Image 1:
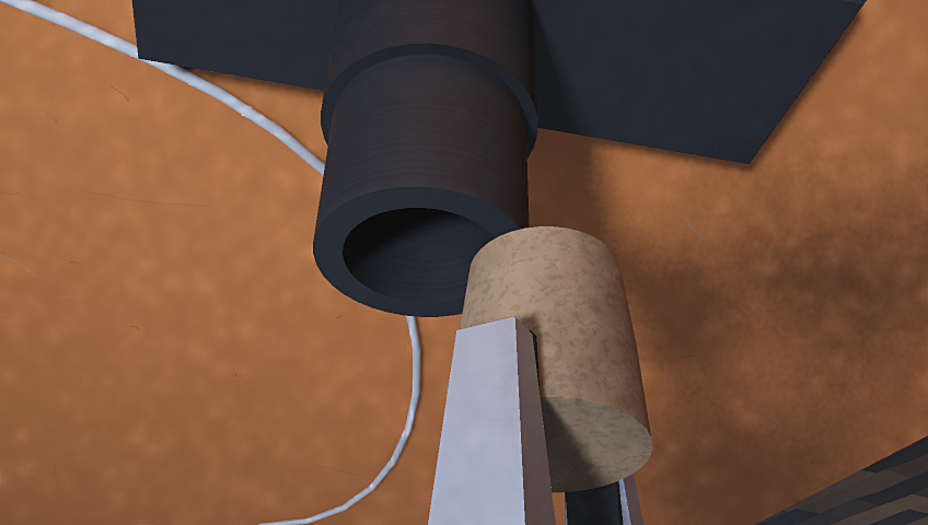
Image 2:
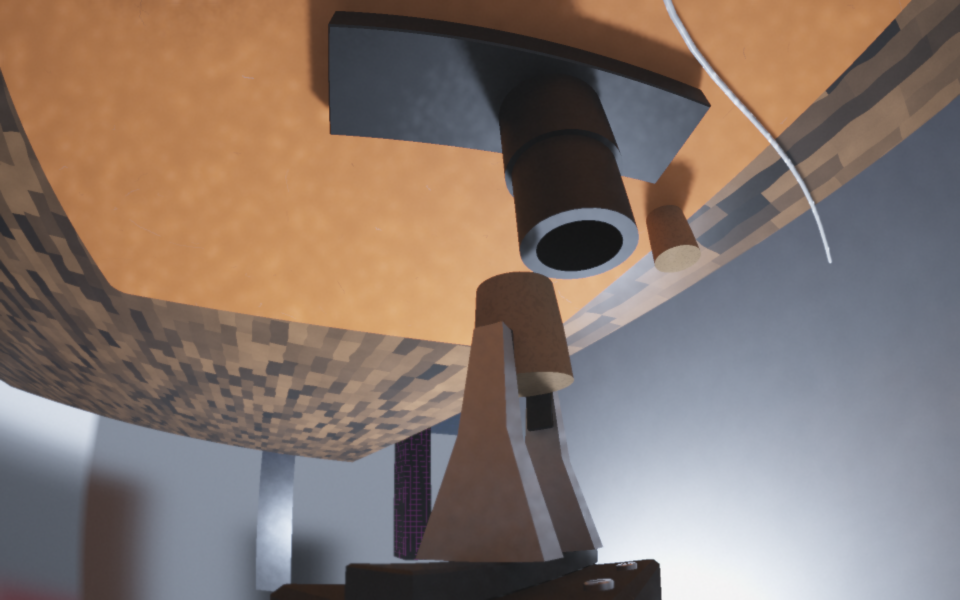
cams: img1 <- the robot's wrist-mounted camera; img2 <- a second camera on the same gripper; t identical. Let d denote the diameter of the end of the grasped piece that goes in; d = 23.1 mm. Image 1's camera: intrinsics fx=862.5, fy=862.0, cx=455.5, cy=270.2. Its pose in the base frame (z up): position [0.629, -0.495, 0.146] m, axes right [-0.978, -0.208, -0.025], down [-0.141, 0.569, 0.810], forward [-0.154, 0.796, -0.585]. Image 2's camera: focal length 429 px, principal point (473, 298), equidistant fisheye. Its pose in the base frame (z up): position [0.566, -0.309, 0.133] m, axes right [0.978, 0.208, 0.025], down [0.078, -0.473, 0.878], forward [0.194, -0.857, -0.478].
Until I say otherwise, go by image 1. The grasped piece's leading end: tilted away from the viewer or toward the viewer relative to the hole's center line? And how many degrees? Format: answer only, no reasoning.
Away, 2.7 deg

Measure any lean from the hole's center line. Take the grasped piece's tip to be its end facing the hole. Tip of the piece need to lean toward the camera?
Yes

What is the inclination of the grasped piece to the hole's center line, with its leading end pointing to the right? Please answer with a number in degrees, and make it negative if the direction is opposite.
1.4

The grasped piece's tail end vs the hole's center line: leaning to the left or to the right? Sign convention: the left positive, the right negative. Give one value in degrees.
1.4

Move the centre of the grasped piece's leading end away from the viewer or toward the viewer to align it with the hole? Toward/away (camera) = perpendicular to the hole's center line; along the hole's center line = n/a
Away

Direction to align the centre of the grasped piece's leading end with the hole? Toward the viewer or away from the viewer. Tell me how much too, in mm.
Away, 7.4 mm

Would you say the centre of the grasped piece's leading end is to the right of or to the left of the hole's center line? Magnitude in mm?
Right, 17.7 mm

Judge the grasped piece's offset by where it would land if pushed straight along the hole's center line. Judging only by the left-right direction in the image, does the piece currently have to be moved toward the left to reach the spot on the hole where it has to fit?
Yes

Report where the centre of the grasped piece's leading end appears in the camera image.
(544, 276)

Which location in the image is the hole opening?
(421, 258)

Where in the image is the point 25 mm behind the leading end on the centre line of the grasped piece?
(547, 440)

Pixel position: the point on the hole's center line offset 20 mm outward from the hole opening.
(414, 375)

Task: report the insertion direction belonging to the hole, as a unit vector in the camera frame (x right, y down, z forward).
[0.02, -0.81, 0.59]

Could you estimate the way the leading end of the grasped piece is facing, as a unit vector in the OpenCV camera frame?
[0.05, -0.78, 0.62]

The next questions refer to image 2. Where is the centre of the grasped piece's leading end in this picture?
(514, 290)

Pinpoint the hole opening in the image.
(579, 247)

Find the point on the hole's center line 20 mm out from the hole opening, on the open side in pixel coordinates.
(591, 315)

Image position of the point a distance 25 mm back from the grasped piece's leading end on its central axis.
(523, 381)

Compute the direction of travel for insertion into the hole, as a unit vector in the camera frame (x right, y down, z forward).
[-0.02, -0.88, 0.48]

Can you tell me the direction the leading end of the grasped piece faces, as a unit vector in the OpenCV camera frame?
[-0.05, -0.90, 0.44]

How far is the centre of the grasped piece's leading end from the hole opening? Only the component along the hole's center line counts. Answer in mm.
8.3 mm

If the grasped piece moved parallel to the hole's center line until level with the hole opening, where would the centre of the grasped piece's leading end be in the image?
(512, 264)

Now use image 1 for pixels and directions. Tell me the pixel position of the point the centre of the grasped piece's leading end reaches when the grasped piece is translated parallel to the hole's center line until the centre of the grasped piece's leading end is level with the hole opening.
(542, 228)
